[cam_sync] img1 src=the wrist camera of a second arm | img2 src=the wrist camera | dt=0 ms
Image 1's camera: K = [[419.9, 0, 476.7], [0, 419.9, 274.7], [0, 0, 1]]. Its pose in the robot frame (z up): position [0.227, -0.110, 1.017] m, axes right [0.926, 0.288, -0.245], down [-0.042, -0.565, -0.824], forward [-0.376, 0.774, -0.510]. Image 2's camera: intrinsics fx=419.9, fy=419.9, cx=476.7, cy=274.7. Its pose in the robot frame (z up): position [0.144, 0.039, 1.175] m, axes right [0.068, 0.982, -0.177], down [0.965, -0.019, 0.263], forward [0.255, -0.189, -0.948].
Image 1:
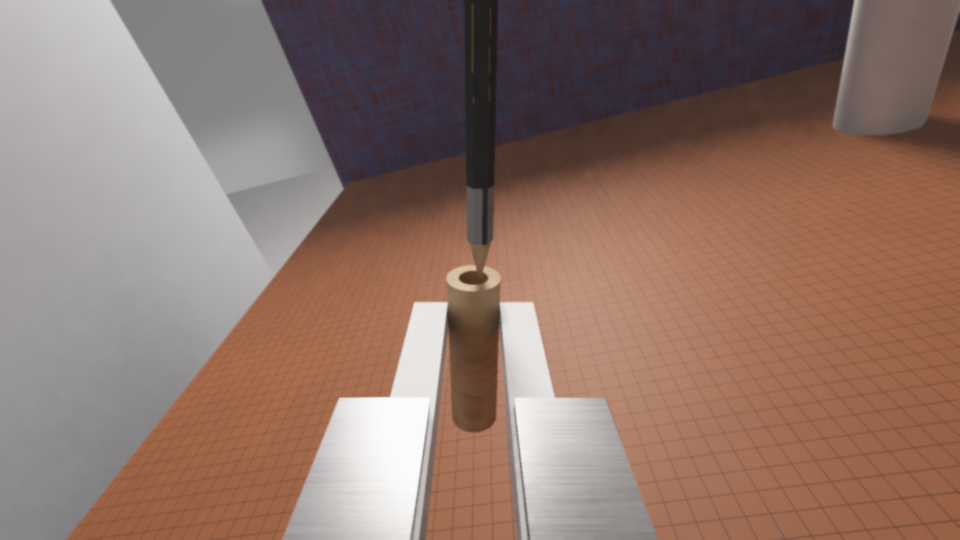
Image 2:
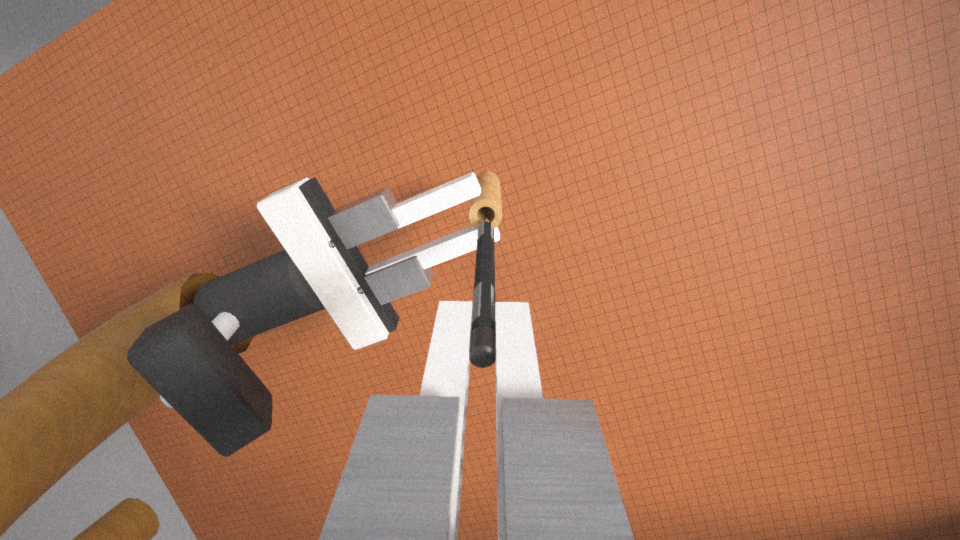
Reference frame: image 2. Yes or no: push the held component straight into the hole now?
No. Move the held component 2.2 mm nearer to the camera. Then push it straight in.
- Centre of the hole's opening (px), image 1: [473, 277]
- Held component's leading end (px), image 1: [479, 277]
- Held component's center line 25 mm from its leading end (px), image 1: [480, 207]
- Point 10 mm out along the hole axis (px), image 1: [473, 250]
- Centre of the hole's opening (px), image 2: [485, 215]
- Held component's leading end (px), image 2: [486, 219]
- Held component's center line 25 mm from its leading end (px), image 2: [485, 236]
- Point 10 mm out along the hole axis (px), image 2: [485, 221]
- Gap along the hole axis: 0.2 mm
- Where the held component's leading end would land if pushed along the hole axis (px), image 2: [486, 219]
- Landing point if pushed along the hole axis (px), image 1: [479, 278]
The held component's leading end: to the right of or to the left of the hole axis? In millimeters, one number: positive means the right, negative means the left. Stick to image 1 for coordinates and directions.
2.2
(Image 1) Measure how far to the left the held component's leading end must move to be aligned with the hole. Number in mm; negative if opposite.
2.2
